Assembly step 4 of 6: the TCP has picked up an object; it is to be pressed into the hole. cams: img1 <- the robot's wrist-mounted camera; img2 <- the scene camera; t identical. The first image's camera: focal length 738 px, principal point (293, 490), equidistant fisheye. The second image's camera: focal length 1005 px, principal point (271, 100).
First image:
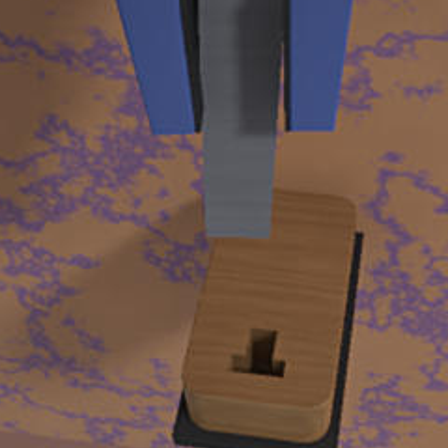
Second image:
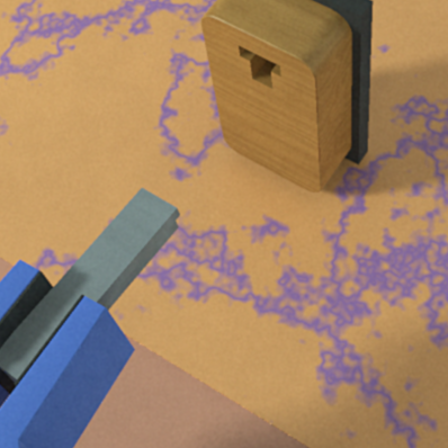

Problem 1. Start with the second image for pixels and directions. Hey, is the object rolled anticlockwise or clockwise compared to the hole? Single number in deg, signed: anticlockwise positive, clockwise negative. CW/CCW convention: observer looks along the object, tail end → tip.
8.0
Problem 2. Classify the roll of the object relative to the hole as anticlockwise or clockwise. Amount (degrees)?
anticlockwise, 8.0 degrees
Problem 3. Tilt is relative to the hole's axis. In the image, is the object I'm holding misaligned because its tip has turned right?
Yes
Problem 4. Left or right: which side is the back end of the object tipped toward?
Left
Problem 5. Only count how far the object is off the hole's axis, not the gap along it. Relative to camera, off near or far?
Near
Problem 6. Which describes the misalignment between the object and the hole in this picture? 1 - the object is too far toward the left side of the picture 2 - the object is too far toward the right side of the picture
2
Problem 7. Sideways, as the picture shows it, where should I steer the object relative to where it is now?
Further left
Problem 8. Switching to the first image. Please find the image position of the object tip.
(239, 214)
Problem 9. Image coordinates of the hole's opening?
(259, 351)
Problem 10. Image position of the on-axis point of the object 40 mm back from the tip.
(243, 26)
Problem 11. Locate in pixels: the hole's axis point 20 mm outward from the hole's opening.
(258, 298)
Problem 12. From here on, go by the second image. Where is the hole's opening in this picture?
(260, 70)
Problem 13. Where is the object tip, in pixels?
(165, 210)
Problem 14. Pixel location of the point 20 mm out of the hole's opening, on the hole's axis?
(215, 127)
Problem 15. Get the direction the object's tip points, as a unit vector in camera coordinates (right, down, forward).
[0.59, -0.69, 0.42]
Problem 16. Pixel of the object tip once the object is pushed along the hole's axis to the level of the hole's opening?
(270, 75)
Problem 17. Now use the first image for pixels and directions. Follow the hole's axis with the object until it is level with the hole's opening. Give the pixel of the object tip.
(247, 349)
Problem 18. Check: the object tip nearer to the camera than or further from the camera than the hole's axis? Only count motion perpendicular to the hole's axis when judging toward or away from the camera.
further
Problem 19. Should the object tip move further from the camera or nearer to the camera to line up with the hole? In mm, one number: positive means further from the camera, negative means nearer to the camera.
-0.7
